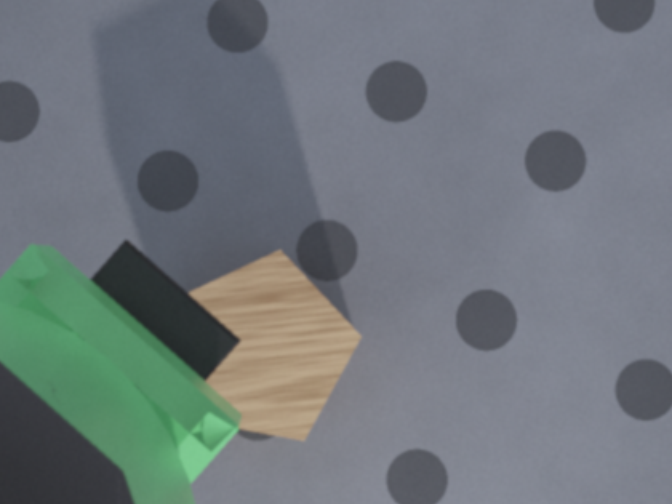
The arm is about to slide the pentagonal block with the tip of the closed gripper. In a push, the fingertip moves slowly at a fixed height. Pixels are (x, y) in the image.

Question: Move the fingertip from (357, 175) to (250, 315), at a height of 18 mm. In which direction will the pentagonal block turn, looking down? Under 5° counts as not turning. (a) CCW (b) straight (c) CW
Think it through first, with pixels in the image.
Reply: In the image, it goes mostly down.
The center of mass is at (261, 345).
The push's line passes left of the center of mass.
Pushing down, left of the center of mass, turns it counterclockwise.
Answer: a
